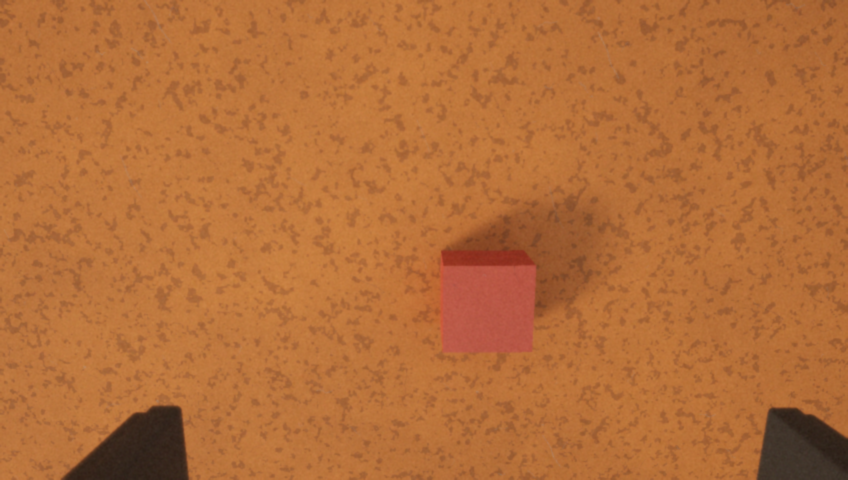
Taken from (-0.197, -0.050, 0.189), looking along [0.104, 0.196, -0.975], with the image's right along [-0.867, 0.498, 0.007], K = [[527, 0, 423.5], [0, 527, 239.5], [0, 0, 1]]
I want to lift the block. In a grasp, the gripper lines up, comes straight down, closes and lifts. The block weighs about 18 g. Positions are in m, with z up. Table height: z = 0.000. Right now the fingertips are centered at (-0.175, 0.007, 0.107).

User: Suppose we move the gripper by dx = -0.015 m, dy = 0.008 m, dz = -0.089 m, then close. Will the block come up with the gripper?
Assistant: Yes.

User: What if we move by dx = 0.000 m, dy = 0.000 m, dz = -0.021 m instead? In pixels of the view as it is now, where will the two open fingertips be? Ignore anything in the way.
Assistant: (228, 404) and (692, 405)

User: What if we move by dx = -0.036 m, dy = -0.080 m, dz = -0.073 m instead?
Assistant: (240, 17) and (605, 21)

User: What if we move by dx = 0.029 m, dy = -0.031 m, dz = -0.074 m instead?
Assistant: (155, 280) and (483, 282)
